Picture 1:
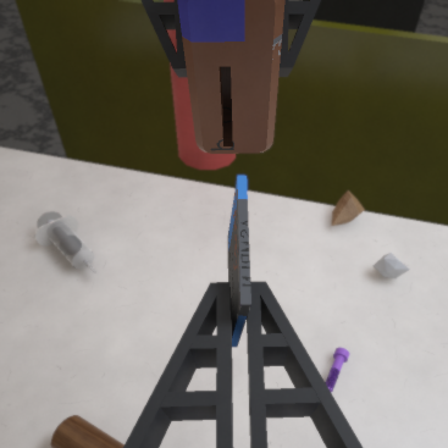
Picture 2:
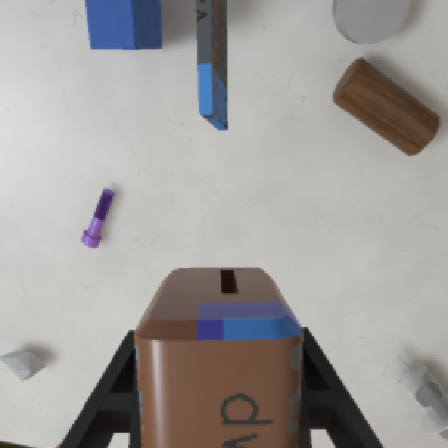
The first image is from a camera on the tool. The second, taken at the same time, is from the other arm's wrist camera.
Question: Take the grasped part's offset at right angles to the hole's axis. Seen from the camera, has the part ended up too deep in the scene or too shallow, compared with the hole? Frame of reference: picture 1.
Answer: Too deep
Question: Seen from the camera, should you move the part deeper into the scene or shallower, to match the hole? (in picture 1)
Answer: Shallower
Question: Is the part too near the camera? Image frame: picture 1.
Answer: No
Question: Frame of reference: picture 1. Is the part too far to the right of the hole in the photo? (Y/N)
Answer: Y
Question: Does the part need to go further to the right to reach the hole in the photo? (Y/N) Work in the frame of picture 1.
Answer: N
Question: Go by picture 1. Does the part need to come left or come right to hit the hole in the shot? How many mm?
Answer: Left, 2 mm
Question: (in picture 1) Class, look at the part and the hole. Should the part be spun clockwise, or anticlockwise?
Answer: anticlockwise
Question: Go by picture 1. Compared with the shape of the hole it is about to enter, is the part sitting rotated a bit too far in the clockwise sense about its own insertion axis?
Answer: Yes
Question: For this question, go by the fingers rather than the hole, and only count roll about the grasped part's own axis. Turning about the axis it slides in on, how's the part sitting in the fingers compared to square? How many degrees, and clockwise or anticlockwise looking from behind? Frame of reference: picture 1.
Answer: 7 degrees clockwise
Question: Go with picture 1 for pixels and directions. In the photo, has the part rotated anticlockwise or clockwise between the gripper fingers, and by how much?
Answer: It has rotated 7° clockwise between the fingers.
